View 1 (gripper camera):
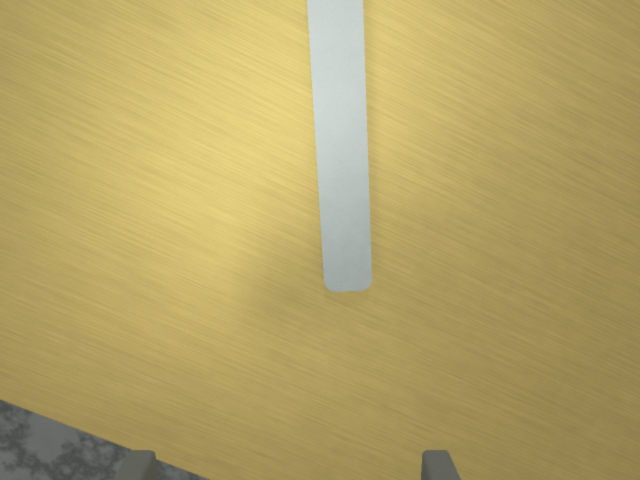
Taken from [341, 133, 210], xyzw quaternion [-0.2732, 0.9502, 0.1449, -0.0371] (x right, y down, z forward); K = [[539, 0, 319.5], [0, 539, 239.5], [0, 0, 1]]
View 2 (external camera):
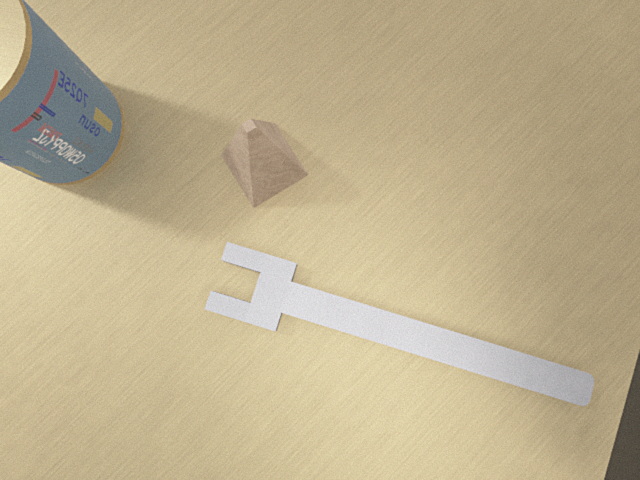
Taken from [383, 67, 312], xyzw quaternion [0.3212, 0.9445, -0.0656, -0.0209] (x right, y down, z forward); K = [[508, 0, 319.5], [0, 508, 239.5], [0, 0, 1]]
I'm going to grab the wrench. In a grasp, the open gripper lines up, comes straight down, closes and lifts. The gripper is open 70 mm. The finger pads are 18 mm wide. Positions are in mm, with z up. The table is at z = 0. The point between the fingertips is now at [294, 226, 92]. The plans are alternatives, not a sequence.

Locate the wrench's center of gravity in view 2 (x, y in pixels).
[382, 326]

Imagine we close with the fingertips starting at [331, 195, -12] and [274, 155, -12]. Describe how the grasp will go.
A finger hits the table on the way in.

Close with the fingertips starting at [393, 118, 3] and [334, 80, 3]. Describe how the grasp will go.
It's held firmly, and lifts cleanly.

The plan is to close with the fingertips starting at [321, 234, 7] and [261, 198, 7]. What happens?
The fingers miss it, and close on air.

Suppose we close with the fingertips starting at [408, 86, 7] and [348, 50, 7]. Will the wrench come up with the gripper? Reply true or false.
true

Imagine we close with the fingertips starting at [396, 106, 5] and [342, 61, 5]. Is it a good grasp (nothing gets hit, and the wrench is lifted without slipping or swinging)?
Yes.
